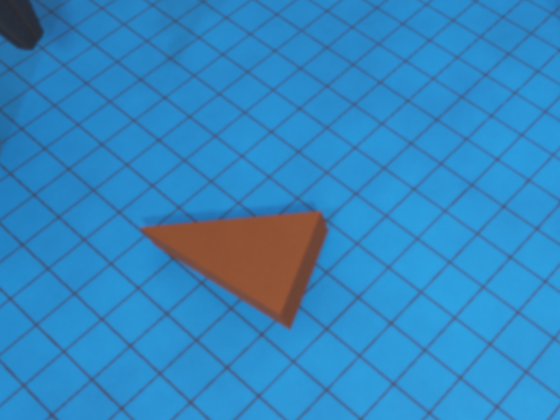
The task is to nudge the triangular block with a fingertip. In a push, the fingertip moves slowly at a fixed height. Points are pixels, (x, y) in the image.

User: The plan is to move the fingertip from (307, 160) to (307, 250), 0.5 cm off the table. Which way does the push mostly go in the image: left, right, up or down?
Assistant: down

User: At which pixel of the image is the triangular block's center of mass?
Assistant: (252, 258)

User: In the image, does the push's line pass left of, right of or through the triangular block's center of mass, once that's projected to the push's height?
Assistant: Right of it

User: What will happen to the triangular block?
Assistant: It slides, and turns clockwise by about 25° (seen from above).
